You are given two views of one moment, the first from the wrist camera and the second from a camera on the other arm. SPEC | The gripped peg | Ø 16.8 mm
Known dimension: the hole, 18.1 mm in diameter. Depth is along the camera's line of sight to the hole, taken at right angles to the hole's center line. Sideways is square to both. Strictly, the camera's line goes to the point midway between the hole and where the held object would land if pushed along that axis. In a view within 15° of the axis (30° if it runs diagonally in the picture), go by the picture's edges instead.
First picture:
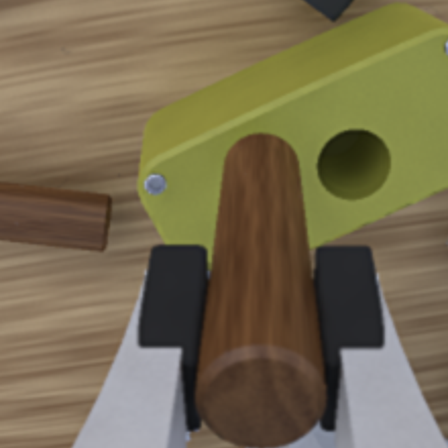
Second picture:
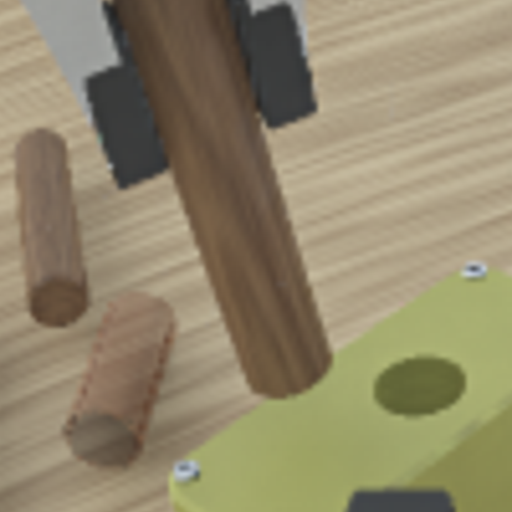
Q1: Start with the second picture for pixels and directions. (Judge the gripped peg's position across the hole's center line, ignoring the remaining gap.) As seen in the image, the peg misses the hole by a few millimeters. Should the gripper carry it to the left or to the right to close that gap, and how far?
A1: To the right, 23.5 mm

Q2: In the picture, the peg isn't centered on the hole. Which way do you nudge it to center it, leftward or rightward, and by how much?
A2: Rightward, 23.5 mm

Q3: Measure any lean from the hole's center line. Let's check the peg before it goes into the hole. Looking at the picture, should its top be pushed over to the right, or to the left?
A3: Right

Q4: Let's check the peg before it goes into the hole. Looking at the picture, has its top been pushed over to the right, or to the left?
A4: Left

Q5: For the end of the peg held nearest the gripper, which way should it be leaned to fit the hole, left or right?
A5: right

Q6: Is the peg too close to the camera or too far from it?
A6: Too close

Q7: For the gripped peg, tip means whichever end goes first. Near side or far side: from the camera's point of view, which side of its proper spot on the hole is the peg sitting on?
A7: Near side

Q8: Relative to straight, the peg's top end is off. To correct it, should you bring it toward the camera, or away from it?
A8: away

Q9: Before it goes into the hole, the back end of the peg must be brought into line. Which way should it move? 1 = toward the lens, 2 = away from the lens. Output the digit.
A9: 2

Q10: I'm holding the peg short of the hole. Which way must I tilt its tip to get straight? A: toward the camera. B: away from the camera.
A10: A
